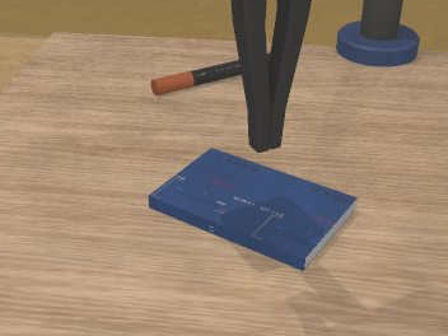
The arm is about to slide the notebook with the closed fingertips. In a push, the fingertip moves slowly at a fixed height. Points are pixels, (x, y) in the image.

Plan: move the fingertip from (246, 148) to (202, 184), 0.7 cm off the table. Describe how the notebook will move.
It slides, and turns counterclockwise by about 30° (seen from above).
